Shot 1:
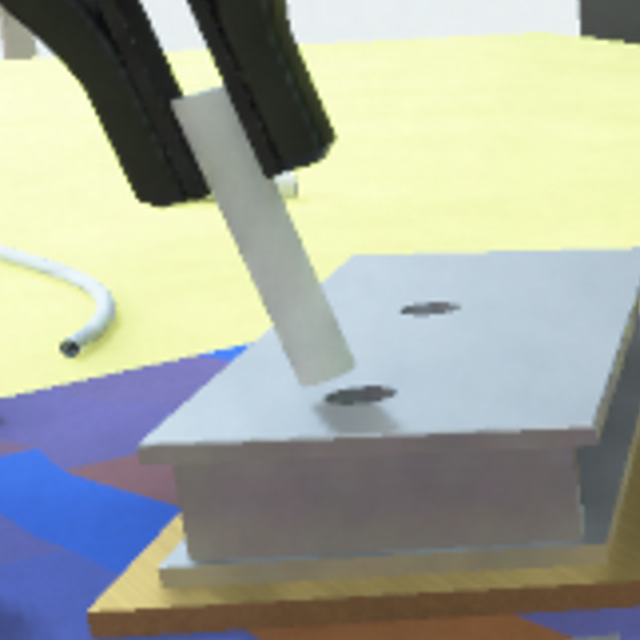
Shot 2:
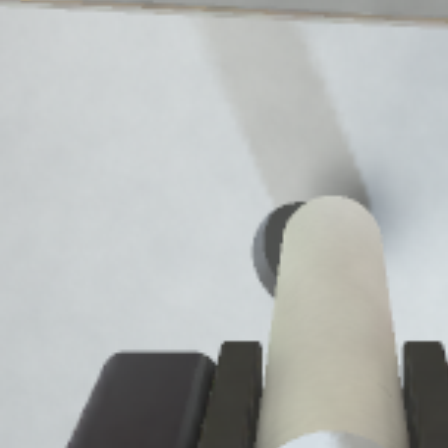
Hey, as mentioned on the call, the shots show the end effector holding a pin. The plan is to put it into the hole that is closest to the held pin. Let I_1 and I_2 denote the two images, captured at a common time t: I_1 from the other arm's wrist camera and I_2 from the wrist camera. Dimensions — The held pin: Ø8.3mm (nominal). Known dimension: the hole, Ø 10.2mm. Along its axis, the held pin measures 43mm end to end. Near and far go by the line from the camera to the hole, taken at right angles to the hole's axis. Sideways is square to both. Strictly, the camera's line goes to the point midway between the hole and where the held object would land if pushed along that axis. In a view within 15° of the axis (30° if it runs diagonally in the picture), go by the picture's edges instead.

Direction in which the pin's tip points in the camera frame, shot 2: [0.00, -0.22, 0.98]
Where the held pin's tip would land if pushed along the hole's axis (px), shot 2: (344, 229)
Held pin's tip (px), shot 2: (332, 244)
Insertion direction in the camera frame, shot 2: [0.26, -0.23, 0.94]
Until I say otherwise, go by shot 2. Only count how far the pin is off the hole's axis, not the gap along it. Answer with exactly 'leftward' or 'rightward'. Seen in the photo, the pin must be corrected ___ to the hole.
leftward
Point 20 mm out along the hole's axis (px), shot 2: (228, 347)
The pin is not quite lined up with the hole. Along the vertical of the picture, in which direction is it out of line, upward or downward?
Upward
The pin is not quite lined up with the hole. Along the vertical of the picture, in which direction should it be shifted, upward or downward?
Downward
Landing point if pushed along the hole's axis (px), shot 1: (332, 401)
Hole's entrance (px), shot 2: (307, 258)
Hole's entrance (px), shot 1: (360, 395)
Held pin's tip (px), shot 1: (328, 375)
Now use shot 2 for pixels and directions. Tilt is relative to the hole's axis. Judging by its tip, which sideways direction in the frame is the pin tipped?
Left
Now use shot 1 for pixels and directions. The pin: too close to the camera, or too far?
Too close
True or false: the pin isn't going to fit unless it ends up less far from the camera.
False
